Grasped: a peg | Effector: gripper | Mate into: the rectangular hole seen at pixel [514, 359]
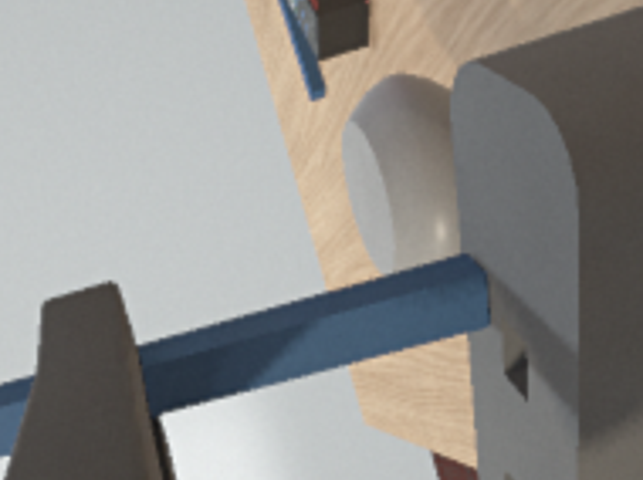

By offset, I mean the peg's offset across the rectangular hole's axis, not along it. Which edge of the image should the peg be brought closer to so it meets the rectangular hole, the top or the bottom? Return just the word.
bottom
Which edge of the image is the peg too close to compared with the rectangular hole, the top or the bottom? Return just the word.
top
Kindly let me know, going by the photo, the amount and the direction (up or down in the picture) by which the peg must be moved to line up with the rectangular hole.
Down, 9.3 mm
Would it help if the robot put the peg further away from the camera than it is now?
No
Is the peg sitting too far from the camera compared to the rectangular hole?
Yes
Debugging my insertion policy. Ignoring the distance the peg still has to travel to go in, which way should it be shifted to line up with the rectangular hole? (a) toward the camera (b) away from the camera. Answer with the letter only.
a
